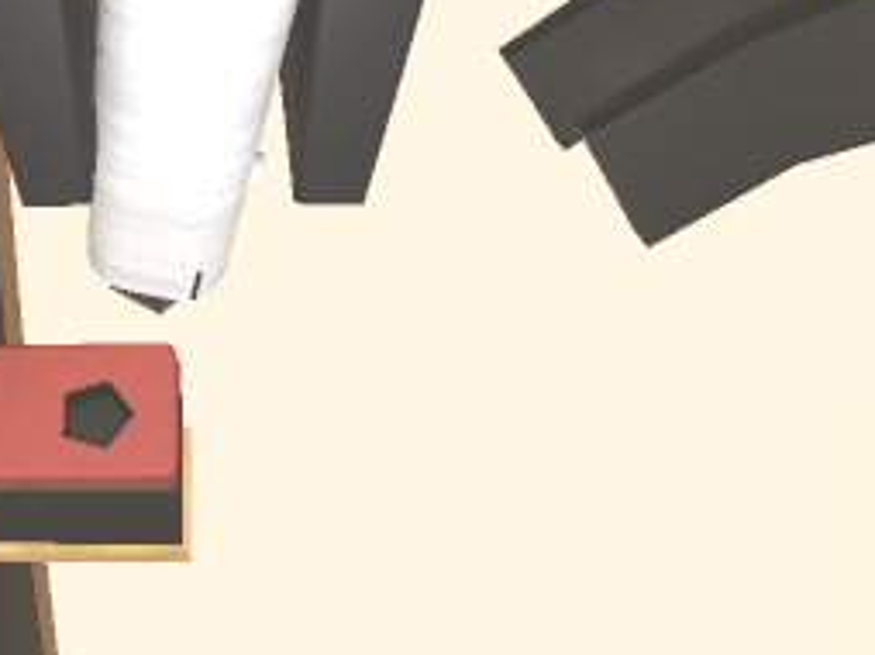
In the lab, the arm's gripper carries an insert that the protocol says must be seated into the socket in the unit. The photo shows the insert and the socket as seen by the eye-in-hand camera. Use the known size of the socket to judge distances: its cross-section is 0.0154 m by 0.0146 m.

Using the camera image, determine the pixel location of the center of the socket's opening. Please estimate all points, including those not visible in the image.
(95, 414)
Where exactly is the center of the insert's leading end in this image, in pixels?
(154, 274)
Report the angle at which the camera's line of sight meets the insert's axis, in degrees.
28.7
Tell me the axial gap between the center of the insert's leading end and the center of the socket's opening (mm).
56
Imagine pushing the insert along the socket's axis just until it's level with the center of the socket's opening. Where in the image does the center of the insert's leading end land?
(166, 418)
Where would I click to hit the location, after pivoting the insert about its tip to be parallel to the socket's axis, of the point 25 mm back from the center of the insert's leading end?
(145, 169)
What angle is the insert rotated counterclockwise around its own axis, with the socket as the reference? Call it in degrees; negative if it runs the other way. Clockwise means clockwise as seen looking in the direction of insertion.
-10.7
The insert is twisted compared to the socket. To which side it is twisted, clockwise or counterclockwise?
Clockwise
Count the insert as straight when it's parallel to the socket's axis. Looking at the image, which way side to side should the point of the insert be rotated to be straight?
Right
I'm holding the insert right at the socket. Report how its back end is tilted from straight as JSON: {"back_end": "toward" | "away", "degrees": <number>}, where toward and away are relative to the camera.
{"back_end": "toward", "degrees": 4.0}
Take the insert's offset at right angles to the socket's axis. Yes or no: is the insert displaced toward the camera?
Yes
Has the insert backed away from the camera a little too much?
No
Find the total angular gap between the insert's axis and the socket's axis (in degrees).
7.1
